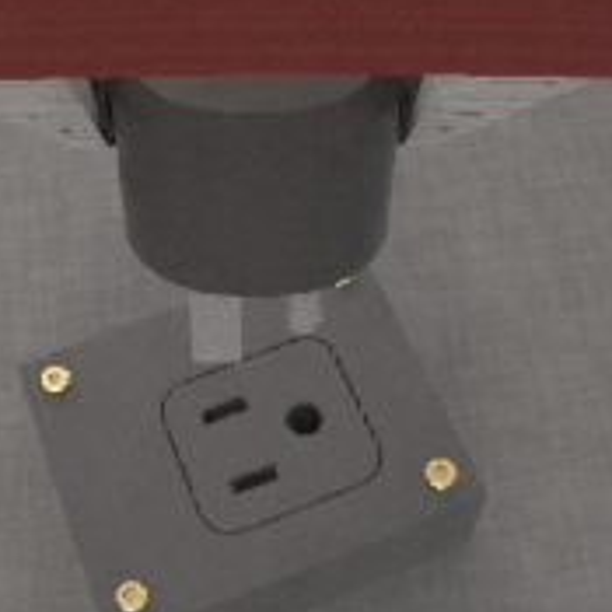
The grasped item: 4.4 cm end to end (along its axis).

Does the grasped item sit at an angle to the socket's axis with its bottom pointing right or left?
Left
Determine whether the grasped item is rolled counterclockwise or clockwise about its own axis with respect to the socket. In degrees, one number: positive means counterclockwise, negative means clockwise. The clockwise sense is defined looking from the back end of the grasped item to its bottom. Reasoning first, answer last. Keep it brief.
Across its bottom, its midline runs from (195, 323) to (318, 322)
Matched to the socket, that would run from (199, 339) to (313, 307)
So it's rolled about 21° clockwise
=> -21
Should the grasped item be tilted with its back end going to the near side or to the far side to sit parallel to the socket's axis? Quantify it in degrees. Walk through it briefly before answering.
Bottom at (257, 323)
30 mm back along its center line: (255, 144)
If it were straight, that would be at (239, 195)
The difference has a component of 54.2 px to the far side
At about 7.11 px/mm, that's 54.2 / 7.11 = 7.6 mm
Its back end leans asin(7.6 / 30) = 15° that way, so its bottom points to the near side
=> Near side, 15°
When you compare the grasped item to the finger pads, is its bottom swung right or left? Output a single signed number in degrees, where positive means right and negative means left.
0
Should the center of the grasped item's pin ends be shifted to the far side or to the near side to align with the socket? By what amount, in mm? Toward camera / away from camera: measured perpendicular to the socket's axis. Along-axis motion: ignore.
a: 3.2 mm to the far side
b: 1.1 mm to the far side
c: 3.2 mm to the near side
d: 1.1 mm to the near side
c
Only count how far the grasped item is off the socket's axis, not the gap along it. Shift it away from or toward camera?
Toward
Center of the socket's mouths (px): (269, 432)
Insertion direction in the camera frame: [0.09, 0.52, 0.85]
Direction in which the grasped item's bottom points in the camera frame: [0.02, 0.73, 0.69]
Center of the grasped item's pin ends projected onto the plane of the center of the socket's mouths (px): (269, 413)
